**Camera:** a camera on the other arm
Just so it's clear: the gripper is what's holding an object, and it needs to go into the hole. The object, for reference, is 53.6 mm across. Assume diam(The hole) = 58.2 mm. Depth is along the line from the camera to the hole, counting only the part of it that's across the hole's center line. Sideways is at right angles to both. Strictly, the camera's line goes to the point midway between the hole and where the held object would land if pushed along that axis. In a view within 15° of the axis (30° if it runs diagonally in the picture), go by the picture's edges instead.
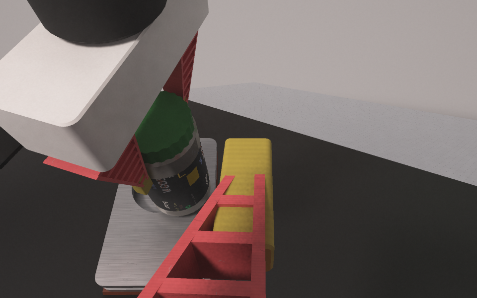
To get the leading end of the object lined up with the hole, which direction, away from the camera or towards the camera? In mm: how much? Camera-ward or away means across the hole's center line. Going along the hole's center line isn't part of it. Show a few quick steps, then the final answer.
Leading end at [181, 188], hole at [163, 184]
Gap along the axis ≈ 7.1 mm
Pushed straight in, it lands at [182, 192]
Its miss has a component of 13.8 px towards the camera
Scale that way ≈ 0.93 px/mm
Offset = 13.8 / 0.93 = 14.8 mm
=> Away, 14.8 mm
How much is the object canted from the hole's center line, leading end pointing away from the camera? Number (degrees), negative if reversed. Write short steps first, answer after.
Leading end at [181, 188]
50 mm back along its center line: [169, 160]
If it were straight, that would be at [173, 157]
The difference has a component of 0.9 px towards the camera
At about 1.06 px/mm, that's 0.9 / 1.06 = 0.8 mm
Its back end leans asin(0.8 / 50) = 1° that way, so its leading end points away from the camera
=> +1
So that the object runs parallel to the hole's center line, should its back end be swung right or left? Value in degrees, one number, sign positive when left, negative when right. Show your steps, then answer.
Leading end at [181, 188]
50 mm back along its center line: [169, 160]
If it were straight, that would be at [173, 157]
The difference has a component of 5.2 px left
At about 1.33 px/mm, that's 5.2 / 1.33 = 3.9 mm
Its back end leans asin(3.9 / 50) = 4° that way, so its leading end points right
=> -4
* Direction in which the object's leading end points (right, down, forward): [0.03, 0.55, 0.83]
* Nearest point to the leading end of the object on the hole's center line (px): [162, 180]
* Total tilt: 5°
